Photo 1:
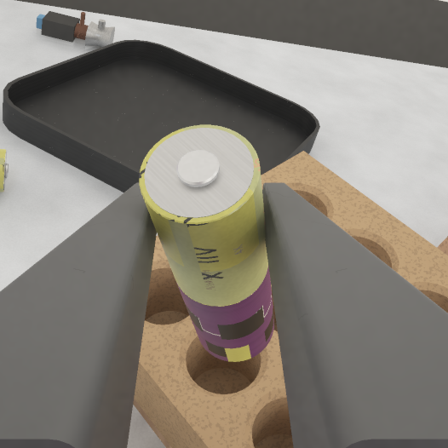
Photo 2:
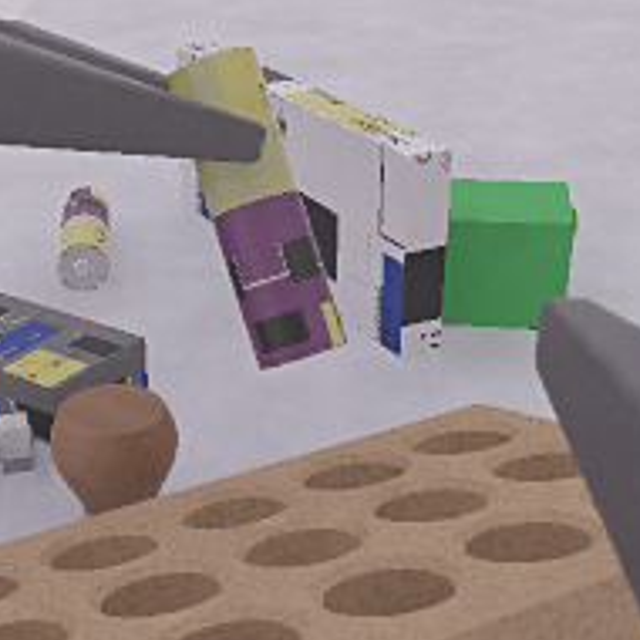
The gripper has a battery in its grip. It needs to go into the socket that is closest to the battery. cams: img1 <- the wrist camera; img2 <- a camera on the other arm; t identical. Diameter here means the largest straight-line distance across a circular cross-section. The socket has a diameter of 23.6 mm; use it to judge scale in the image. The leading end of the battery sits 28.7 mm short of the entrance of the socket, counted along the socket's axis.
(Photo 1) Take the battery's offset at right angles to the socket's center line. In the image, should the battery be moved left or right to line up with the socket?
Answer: Left

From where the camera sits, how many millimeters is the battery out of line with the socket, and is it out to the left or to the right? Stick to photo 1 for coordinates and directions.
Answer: 3.0 mm, to the right

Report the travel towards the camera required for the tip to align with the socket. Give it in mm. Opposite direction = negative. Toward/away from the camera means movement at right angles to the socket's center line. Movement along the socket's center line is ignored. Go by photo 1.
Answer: -6.6

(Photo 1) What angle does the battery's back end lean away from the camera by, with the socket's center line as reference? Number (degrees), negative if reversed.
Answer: -11.1

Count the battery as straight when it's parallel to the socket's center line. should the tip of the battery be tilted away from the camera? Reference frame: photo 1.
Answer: no

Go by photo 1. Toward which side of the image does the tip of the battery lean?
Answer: Right
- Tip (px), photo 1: (235, 324)
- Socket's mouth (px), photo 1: (223, 356)
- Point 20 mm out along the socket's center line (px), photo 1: (224, 320)
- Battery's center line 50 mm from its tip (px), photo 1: (212, 229)
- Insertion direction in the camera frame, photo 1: [0.00, 0.68, 0.74]
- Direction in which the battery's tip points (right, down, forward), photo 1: [0.12, 0.52, 0.84]
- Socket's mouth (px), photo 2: (351, 470)
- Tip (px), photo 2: (303, 357)
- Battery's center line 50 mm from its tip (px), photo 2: (237, 147)
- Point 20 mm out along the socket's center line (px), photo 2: (339, 387)
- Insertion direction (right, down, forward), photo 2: [0.16, 0.97, 0.20]
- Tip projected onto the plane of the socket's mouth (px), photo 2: (320, 476)
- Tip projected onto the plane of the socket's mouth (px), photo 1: (232, 375)

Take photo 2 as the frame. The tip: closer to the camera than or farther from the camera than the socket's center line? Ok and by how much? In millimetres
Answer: Closer, 1.4 mm
